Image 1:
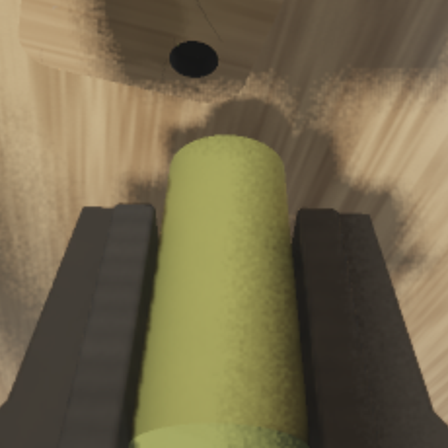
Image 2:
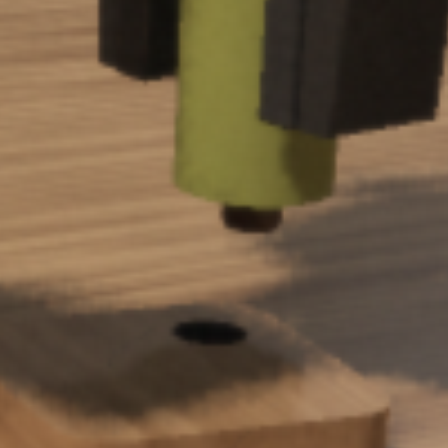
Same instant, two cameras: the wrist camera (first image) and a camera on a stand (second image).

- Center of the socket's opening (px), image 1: (193, 59)
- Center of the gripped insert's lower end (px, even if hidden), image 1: (227, 147)
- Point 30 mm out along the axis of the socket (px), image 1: (174, 218)
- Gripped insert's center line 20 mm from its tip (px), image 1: (224, 263)
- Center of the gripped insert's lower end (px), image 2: (250, 225)
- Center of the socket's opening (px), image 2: (209, 332)
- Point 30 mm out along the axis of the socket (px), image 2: (224, 87)
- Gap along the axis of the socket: 9.7 mm
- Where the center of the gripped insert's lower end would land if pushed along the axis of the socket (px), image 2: (246, 301)
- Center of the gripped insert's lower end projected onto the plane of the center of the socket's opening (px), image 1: (229, 105)
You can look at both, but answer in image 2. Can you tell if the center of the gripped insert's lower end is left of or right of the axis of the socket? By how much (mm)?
4.2 mm right
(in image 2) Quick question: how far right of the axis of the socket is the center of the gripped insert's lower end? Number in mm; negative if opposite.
4.2
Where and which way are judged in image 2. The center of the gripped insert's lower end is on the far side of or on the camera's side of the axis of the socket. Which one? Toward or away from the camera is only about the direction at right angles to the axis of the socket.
Far side
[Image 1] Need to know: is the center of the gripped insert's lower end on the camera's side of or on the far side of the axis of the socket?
Far side
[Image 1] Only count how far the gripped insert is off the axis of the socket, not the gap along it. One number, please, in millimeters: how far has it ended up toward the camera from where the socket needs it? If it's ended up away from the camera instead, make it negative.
-11.6 mm
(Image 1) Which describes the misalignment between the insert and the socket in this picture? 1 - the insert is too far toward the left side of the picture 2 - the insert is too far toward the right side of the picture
2
